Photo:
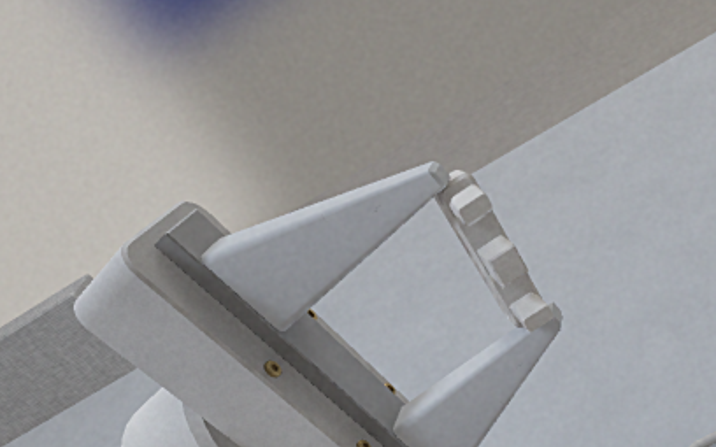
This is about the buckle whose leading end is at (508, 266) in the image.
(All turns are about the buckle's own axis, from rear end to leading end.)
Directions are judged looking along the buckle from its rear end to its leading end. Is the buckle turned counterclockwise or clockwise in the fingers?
Counterclockwise

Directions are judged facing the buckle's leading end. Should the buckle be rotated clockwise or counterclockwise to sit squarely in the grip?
Counterclockwise
